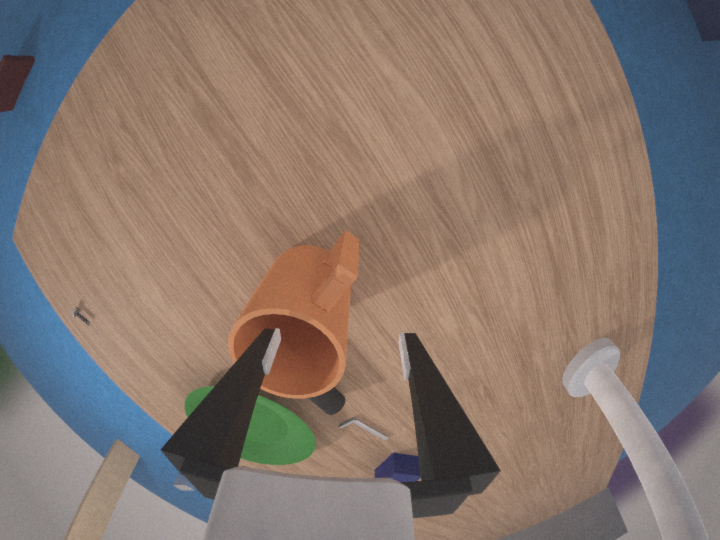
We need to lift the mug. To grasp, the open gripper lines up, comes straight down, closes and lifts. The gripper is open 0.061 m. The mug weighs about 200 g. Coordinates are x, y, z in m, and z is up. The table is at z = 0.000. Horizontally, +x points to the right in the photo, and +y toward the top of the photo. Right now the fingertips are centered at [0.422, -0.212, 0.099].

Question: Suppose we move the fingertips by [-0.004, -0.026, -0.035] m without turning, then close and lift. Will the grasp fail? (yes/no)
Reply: no

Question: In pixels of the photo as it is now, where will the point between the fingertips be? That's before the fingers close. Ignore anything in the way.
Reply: [338, 334]

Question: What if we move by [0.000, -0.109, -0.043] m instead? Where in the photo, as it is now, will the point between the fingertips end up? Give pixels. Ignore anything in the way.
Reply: [347, 404]

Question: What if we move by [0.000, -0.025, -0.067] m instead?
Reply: [346, 307]

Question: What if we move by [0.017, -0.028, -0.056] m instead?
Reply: [369, 319]

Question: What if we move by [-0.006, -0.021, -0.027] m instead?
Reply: [333, 336]

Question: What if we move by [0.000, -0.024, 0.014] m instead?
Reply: [339, 388]

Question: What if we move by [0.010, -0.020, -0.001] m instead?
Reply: [358, 364]

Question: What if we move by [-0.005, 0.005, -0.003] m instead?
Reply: [328, 325]

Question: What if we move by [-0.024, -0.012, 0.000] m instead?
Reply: [295, 352]
